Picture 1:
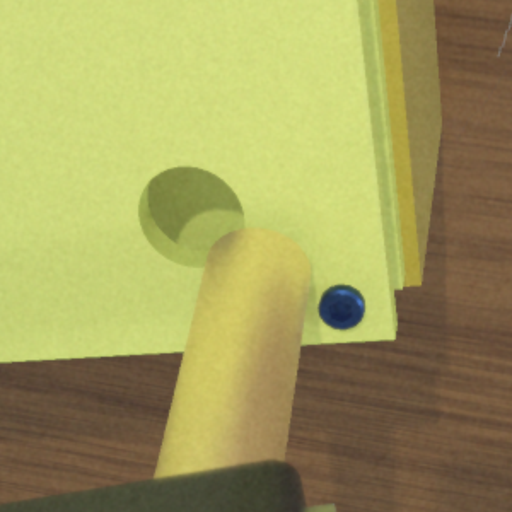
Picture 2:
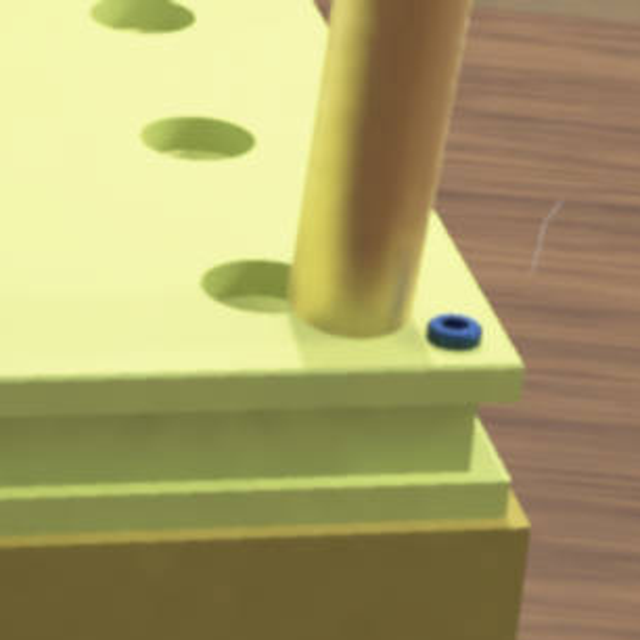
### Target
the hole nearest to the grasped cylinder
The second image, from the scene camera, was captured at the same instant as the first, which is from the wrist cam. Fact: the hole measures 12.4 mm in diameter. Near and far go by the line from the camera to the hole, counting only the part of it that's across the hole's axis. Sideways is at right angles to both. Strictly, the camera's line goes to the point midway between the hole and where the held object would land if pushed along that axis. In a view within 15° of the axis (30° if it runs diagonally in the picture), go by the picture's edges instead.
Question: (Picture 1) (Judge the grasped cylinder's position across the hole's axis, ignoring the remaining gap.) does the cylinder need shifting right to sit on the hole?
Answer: no
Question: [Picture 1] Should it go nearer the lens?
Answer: Yes
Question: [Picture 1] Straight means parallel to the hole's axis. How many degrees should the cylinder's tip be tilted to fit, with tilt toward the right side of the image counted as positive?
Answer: 7°
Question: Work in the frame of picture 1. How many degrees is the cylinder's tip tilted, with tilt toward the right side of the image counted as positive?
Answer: -7°
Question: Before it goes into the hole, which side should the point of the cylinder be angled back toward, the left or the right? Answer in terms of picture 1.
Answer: It should be angled back toward the right.
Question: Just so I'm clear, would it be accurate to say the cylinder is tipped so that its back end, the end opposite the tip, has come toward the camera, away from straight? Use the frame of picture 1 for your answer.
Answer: No
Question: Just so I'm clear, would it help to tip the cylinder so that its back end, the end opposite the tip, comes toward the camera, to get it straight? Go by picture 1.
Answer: Yes
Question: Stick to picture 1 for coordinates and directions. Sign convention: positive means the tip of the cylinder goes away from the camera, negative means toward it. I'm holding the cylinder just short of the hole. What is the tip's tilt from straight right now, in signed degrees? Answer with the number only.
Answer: -10
